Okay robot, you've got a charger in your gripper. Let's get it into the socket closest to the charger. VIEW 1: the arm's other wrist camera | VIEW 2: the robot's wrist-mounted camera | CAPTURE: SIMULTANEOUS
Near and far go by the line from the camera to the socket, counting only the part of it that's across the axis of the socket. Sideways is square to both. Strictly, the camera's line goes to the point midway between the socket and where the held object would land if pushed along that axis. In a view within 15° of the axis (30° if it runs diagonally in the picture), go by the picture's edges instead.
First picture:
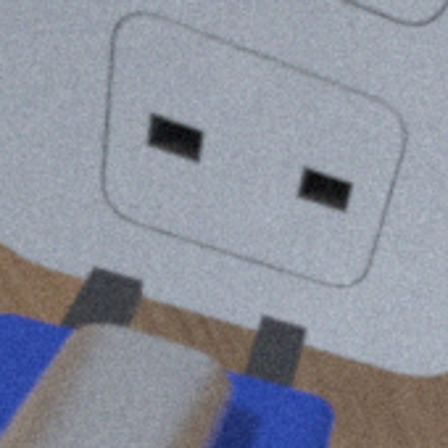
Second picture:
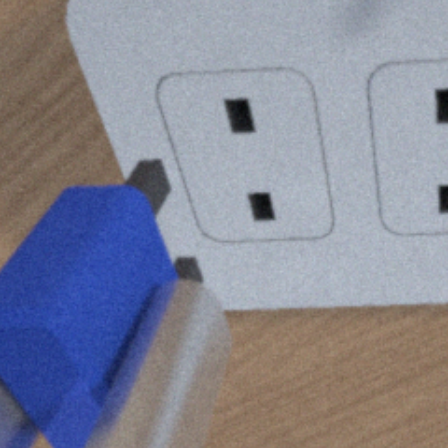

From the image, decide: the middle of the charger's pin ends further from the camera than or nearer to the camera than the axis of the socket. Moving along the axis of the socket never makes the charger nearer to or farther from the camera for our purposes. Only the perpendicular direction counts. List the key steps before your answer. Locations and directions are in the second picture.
The second picture: leading end at (175, 223), socket at (251, 163)
The first picture: leading end at (203, 307), socket at (251, 164)
Let g be the gap along the axis, d the offset away from the second picture's camera, and s the offset to the right in the second picture
s ≈ -8.9 mm
In the second picture it looks 16.6 mm out along the axis: 0.52 g + 0.86 d + 0.05 s = 16.6
In the first picture it looks 2.6 mm across the axis (right is positive): 0.93 d + 0.36 s = 2.6
Solving: g = 22.5 mm, d = 6.2 mm
Answer: further

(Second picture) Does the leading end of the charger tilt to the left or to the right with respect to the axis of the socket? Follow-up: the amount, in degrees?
right, 1 deg

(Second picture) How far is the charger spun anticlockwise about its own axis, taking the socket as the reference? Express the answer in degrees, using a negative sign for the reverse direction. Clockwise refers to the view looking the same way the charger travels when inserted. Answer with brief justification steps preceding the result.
Across its leading end, its midline runs from (165, 223) to (185, 222)
Matched to the socket, that would run from (165, 223) to (185, 222)
So it's rolled about 0°
Answer: 0

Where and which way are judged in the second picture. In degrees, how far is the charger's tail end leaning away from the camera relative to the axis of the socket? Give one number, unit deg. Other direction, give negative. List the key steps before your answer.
Leading end at (175, 223)
30 mm back along its center line: (119, 327)
If it were straight, that would be at (124, 324)
The difference has a component of 4.7 px further from the camera
At about 4.18 px/mm, that's 4.7 / 4.18 = 1.1 mm
Its tail end leans asin(1.1 / 30) = 2° that way, so its leading end points nearer to the camera
Answer: 2

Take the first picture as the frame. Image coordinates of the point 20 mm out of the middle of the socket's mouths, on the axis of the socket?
(218, 230)

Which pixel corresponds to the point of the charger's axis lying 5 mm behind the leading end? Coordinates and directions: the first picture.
(194, 328)

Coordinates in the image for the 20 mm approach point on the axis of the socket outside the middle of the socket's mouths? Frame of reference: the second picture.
(232, 212)

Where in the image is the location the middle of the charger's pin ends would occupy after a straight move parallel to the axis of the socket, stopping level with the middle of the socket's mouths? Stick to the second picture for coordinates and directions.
(203, 166)

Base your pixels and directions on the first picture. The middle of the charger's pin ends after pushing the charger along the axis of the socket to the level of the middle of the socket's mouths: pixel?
(240, 226)
